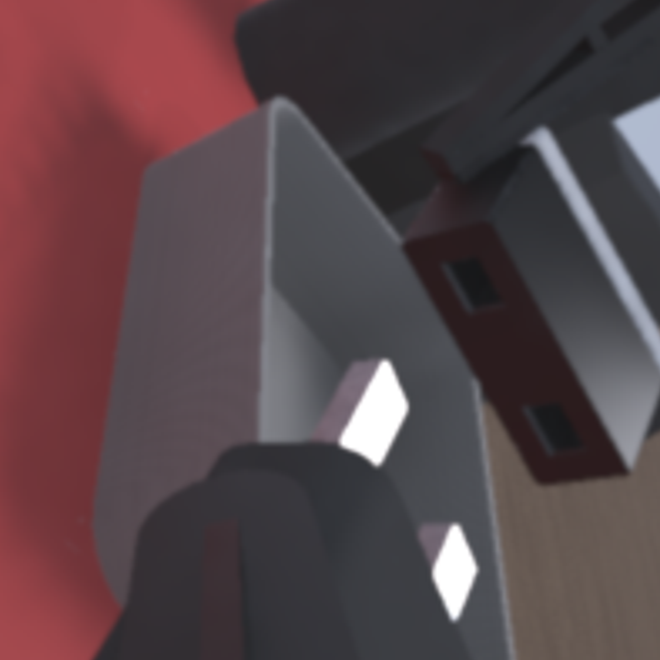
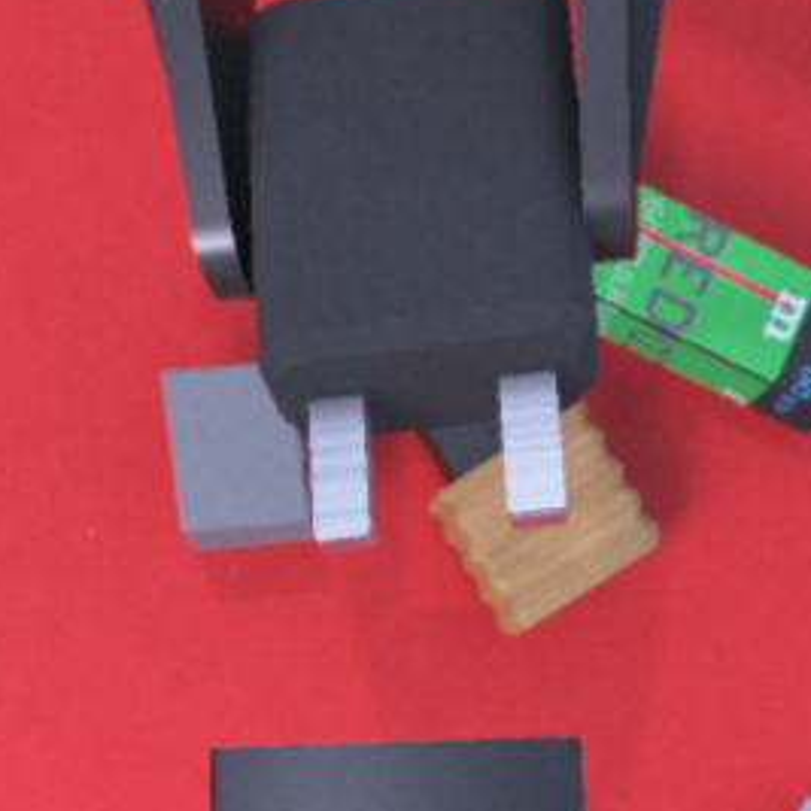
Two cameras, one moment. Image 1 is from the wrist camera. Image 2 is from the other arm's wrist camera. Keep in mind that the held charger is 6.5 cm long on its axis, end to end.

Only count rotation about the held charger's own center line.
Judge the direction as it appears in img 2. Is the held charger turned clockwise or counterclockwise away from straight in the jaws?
clockwise
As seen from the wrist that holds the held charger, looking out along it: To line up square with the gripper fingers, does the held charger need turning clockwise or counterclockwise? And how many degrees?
clockwise, 6°
